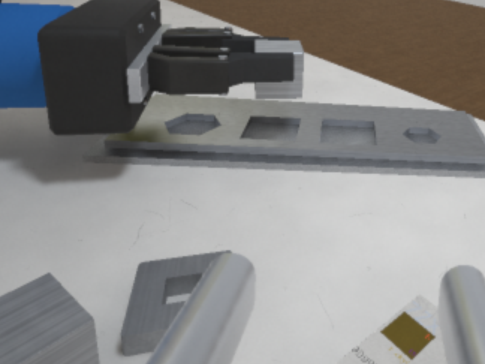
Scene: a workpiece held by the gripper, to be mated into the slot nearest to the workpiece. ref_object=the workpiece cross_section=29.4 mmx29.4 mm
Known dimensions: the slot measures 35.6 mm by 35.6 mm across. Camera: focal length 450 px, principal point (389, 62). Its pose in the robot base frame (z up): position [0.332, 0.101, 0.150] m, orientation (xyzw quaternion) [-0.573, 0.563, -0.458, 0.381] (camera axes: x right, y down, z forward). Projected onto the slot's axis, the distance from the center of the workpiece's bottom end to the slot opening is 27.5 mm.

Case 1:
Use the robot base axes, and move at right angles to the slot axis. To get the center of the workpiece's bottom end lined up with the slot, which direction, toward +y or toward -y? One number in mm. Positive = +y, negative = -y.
3.2

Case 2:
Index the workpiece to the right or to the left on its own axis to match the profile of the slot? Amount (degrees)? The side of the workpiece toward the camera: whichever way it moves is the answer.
left, 11°

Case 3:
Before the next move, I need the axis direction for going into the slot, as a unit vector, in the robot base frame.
[0.00, 0.00, -1.00]

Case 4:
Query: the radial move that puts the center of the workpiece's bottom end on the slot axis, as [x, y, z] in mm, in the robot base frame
[0.0, 3.2, 0.0]

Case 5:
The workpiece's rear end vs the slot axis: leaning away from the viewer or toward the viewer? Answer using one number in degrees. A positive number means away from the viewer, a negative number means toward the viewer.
0

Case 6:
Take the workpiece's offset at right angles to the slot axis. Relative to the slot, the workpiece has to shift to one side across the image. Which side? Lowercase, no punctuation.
left

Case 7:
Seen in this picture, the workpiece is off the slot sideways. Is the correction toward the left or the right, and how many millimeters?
Toward the left, 3.1 mm
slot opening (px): (272, 127)
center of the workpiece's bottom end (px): (277, 90)
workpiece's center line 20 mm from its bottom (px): (278, 61)
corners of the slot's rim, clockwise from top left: (250, 115), (301, 118), (295, 141), (239, 138)
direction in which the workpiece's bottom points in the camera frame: [-0.09, 0.95, 0.29]
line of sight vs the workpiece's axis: 69°
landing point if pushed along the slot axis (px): (276, 128)
